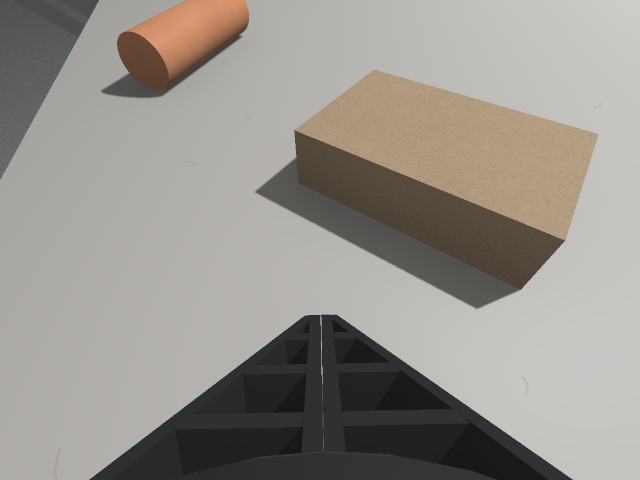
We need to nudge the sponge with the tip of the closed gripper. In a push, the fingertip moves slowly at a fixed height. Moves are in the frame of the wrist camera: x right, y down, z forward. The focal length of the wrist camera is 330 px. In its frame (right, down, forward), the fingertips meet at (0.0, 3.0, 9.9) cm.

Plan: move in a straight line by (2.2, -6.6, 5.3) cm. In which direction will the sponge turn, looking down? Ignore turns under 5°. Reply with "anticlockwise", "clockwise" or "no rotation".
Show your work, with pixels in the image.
The push goes from (321, 339) to (368, 162).
In the image, it goes mostly up.
The center of mass is at (434, 160).
The push's line passes left of the center of mass.
Pushing up, left of the center of mass, turns it clockwise.
Answer: clockwise
